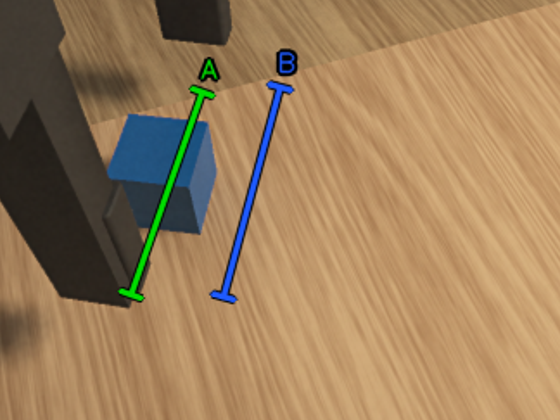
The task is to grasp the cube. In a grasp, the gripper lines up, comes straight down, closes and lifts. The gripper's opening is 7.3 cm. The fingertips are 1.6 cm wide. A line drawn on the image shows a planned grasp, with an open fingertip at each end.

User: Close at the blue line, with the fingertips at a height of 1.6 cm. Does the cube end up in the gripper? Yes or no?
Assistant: No
